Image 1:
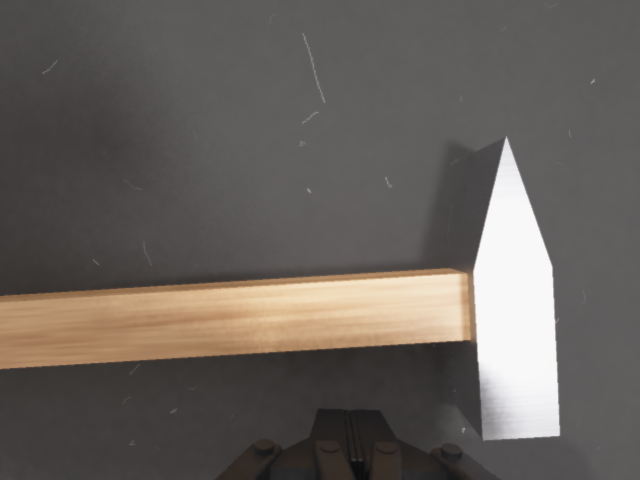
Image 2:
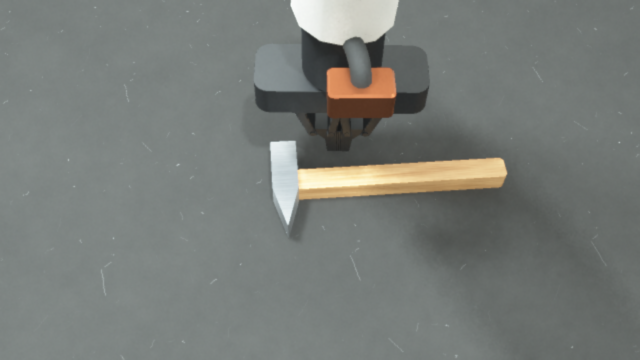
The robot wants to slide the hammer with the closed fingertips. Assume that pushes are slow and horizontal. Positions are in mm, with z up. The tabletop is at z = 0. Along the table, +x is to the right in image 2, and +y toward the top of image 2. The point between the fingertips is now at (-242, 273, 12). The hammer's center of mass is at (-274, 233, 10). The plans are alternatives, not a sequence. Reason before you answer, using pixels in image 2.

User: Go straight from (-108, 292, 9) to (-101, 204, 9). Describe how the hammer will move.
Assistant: Center of mass: (299, 180)
Path: (489, 127) to (513, 211)
Looking along the push, its line passes 171 mm left of the center of mass.
Pushing on the left turns it clockwise.
Answer: It slides, and turns clockwise by about 20° (seen from above).

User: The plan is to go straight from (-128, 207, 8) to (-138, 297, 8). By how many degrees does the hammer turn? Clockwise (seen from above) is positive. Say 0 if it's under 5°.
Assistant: Center of mass: (299, 180)
Path: (478, 209) to (454, 123)
Looking along the push, its line passes 142 mm right of the center of mass.
Pushing on the right turns it counterclockwise.
Answer: -30

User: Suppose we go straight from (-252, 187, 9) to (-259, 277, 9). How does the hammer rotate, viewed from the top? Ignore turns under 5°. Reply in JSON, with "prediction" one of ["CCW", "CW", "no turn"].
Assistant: Center of mass: (299, 180)
Path: (327, 229) to (318, 140)
Looking along the push, its line passes 19 mm right of the center of mass.
Pushing on the right turns it counterclockwise.
Answer: {"prediction": "CCW"}

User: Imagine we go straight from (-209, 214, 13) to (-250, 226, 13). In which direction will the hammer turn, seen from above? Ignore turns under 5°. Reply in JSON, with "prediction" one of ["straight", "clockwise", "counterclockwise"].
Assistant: Center of mass: (299, 180)
Path: (379, 198) to (328, 185)
Looking along the push, its line passes 1 mm right of the center of mass.
The fingertip meets that side 68° from head-on, so it slides along it, and the force ends up right of the center of mass.
That turns it counterclockwise.
Answer: {"prediction": "counterclockwise"}

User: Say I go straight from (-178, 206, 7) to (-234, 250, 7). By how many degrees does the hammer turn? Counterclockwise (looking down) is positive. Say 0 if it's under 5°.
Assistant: Center of mass: (299, 180)
Path: (417, 210) to (347, 166)
Looking along the push, its line passes 38 mm right of the center of mass.
Pushing on the right turns it counterclockwise.
Answer: 42
